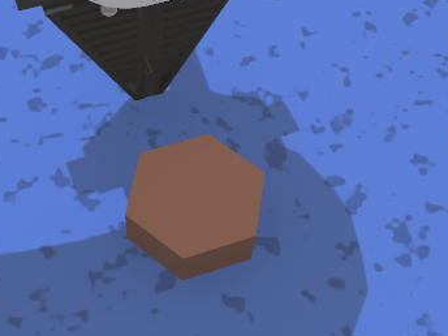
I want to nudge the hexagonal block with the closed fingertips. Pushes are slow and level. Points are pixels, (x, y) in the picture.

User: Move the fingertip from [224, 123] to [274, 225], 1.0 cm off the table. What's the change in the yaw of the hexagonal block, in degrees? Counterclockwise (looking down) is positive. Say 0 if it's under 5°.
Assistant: -26
